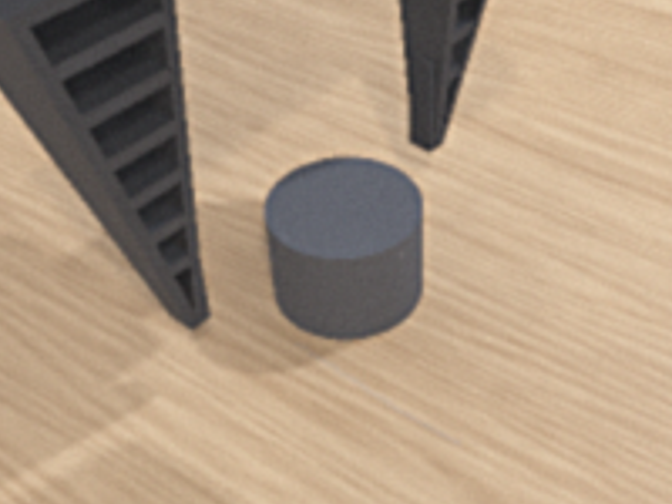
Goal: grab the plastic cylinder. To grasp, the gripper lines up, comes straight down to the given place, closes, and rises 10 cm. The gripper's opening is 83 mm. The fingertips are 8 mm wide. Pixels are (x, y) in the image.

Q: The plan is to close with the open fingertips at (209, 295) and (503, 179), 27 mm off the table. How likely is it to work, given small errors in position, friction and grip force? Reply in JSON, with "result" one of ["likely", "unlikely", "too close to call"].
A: {"result": "too close to call"}
